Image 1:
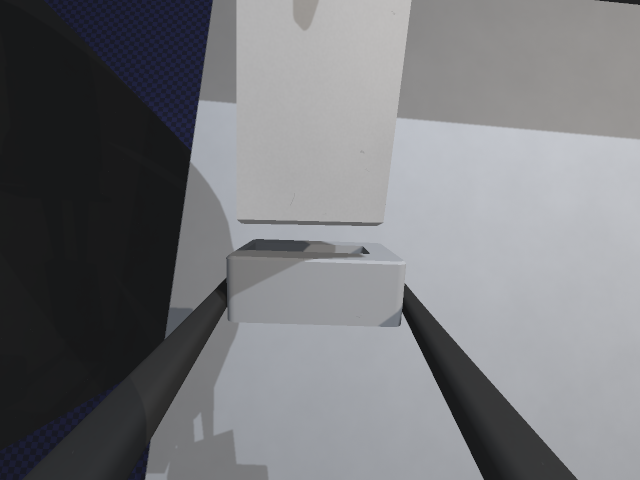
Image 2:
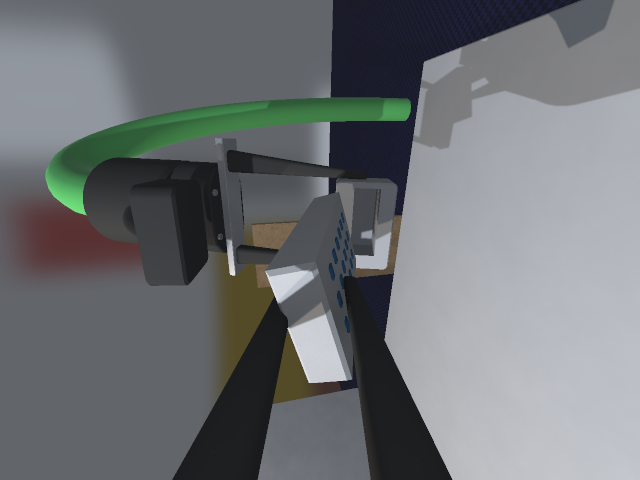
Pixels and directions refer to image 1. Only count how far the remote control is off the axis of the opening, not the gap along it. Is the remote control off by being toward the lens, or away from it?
Toward the lens, 18.8 mm.
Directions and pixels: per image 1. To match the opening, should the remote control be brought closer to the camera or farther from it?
Farther
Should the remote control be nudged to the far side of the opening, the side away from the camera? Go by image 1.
Yes
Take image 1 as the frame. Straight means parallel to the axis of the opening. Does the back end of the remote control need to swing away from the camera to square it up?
Yes
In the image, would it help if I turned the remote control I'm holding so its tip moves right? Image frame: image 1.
Yes
